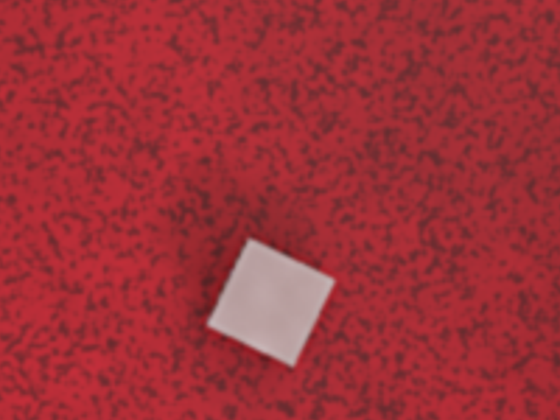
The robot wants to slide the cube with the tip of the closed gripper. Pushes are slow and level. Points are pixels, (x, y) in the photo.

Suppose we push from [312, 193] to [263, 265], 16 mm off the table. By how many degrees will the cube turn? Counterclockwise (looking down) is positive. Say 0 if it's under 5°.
26
